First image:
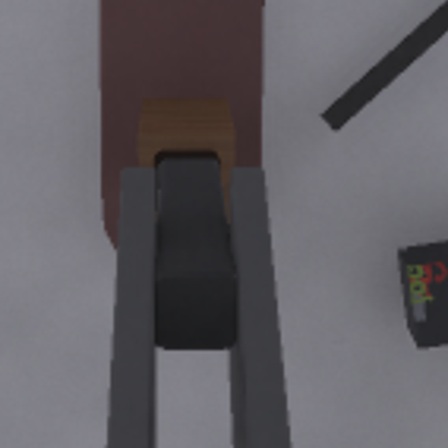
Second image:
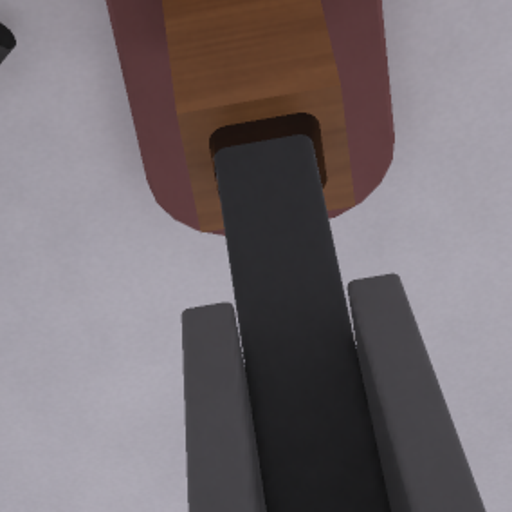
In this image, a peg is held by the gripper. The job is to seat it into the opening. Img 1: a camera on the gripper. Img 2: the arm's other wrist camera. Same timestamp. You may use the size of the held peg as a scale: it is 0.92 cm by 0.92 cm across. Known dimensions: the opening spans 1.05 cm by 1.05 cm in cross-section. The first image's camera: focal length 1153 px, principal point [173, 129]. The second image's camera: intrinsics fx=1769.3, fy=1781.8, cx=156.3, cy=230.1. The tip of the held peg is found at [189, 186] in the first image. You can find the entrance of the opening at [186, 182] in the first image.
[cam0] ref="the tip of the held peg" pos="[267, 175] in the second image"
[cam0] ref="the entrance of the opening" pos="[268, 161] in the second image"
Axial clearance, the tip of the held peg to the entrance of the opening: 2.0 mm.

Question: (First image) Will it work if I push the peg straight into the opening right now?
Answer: Yes. It's lined up and straight, so guide it straight in.
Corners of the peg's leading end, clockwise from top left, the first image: [162, 160], [216, 160], [215, 212], [162, 212]
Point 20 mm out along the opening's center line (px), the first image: [188, 220]
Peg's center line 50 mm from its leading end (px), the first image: [195, 306]
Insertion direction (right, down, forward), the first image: [0.00, -0.22, 0.97]
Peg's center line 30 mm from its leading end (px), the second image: [311, 421]
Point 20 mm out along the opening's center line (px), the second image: [296, 314]
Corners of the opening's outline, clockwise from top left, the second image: [205, 129], [317, 109], [328, 192], [221, 211]
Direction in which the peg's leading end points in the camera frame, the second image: [-0.07, -0.68, 0.73]
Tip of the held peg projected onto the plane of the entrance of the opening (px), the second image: [264, 160]
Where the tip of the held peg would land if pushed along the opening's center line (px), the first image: [189, 183]

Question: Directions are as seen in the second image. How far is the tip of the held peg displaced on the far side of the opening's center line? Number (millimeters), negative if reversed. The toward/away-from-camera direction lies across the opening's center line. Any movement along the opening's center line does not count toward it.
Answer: 0
